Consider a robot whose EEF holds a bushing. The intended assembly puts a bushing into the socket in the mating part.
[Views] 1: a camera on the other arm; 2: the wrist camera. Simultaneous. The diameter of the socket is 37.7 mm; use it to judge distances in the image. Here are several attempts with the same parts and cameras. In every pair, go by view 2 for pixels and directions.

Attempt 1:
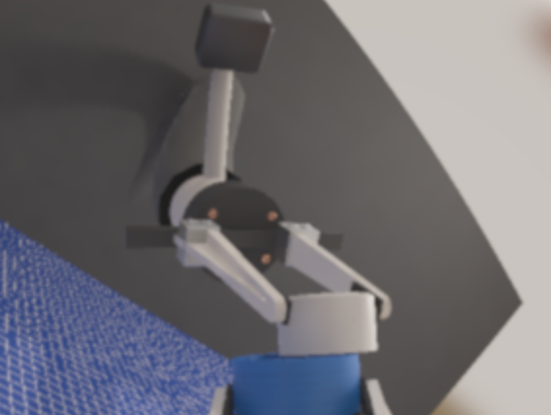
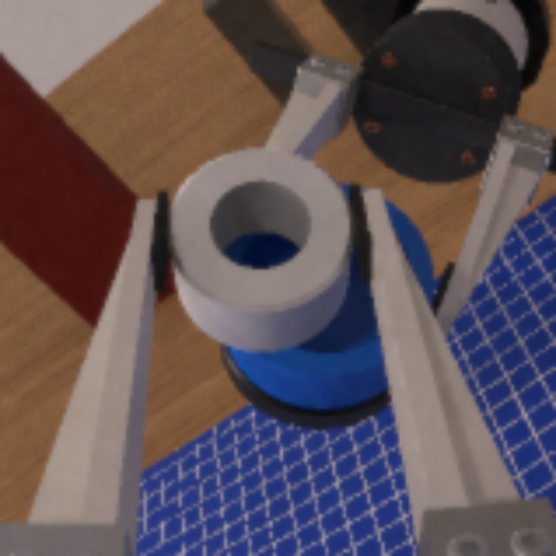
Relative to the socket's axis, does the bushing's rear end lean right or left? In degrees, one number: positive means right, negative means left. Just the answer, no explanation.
0

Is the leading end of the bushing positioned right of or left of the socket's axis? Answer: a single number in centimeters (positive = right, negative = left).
-1.4

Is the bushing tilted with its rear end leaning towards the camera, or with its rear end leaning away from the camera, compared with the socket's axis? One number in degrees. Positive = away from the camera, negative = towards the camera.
-1
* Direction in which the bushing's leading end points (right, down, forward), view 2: [-0.02, 0.56, 0.83]

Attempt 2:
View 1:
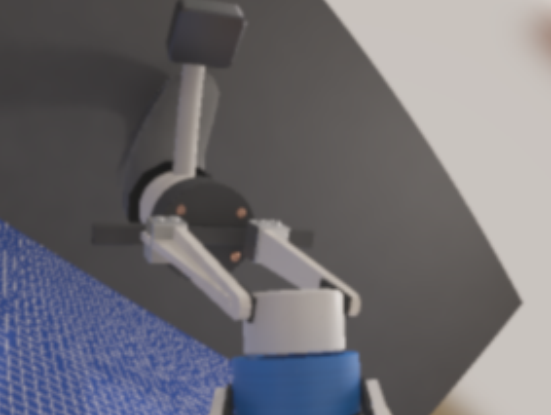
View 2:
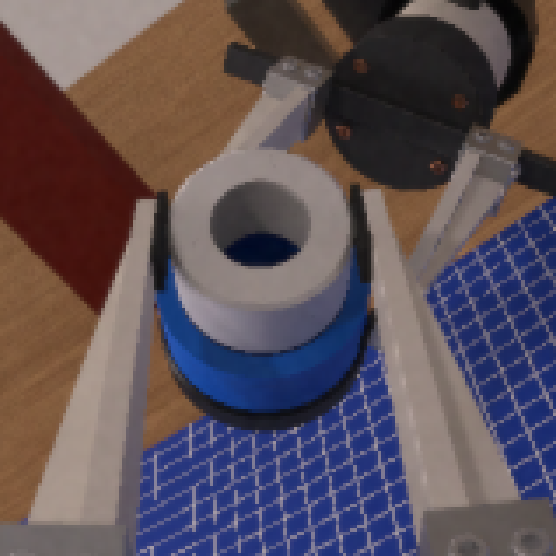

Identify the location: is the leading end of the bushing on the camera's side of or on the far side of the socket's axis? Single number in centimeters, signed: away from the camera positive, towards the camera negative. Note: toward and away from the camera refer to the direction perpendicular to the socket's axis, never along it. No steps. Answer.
0.0

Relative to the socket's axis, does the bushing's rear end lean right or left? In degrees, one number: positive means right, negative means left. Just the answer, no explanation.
0

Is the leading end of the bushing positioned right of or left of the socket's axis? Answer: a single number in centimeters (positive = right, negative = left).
0.0

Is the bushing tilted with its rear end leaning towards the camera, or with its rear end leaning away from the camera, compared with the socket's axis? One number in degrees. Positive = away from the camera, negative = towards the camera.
0
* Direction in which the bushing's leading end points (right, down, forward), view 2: [-0.01, 0.57, 0.82]

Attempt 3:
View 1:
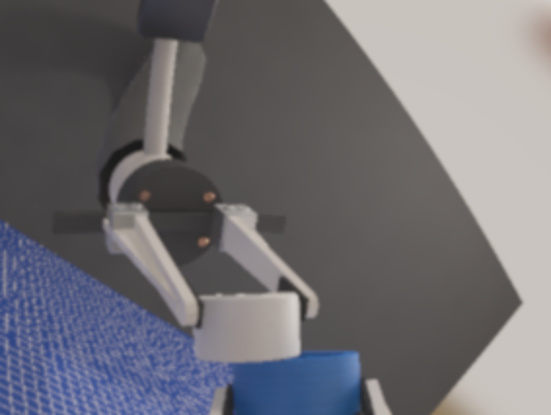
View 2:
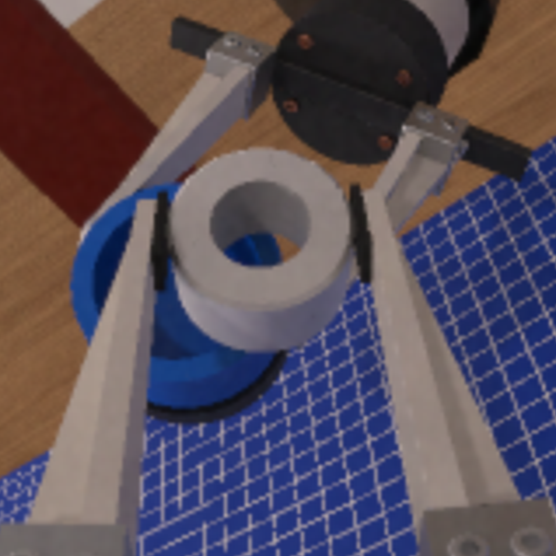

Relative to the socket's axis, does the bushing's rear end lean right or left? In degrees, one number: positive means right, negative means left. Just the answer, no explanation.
2

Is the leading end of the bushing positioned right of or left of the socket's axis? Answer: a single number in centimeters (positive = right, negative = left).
1.9

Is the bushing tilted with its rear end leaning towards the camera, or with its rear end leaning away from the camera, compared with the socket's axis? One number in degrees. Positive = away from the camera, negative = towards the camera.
4
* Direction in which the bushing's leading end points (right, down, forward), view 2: [-0.01, 0.57, 0.82]
